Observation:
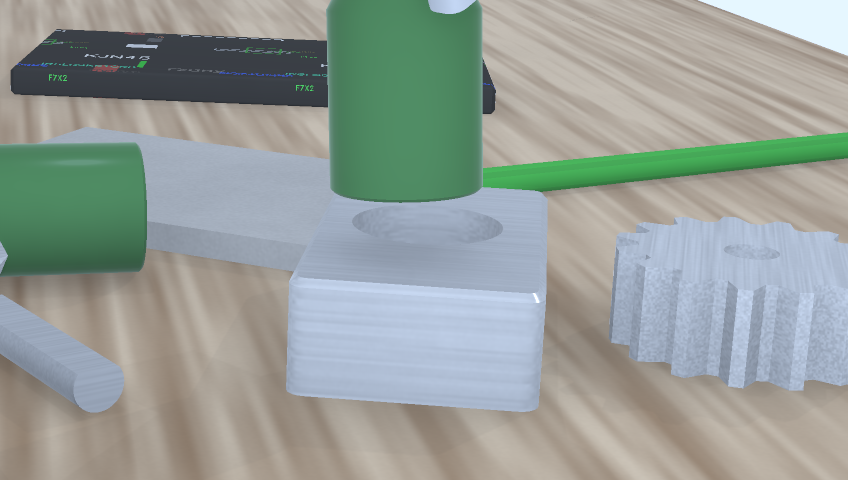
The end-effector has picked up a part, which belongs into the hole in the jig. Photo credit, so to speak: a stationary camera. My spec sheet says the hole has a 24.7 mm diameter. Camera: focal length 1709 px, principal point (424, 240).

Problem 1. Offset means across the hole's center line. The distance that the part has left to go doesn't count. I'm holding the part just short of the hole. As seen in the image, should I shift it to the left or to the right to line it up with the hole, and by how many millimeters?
To the right, 4 mm

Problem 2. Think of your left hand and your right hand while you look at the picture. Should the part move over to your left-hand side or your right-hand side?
It should move over to the right-hand side.

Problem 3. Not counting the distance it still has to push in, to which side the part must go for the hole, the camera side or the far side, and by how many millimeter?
To the far side, 18 mm.

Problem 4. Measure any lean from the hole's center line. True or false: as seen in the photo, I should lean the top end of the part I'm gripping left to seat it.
False

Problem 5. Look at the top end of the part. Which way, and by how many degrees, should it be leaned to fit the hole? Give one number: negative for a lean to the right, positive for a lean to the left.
-3°

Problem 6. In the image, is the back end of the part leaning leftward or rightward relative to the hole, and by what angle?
Leftward, 3°

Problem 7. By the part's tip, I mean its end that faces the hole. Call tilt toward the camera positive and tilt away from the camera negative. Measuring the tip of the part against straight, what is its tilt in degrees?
+3°

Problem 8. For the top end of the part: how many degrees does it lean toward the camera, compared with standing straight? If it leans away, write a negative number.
-3°

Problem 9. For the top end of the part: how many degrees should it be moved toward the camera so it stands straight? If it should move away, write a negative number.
+3°
